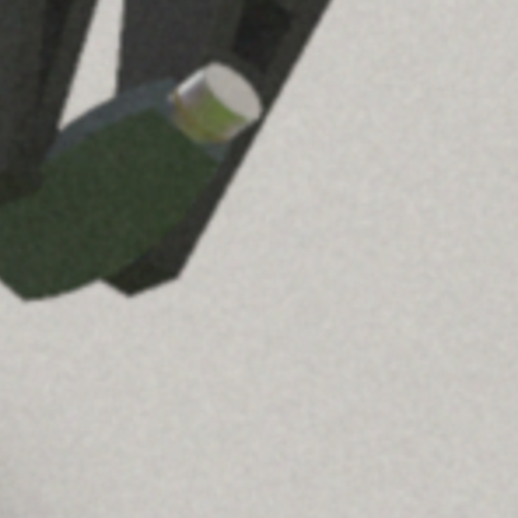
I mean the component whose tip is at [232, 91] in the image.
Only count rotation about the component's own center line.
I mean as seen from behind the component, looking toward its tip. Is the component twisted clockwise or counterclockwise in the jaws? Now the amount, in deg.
18 deg counterclockwise
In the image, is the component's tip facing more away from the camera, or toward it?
toward
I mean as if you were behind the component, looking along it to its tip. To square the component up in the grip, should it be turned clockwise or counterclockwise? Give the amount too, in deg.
18 deg clockwise
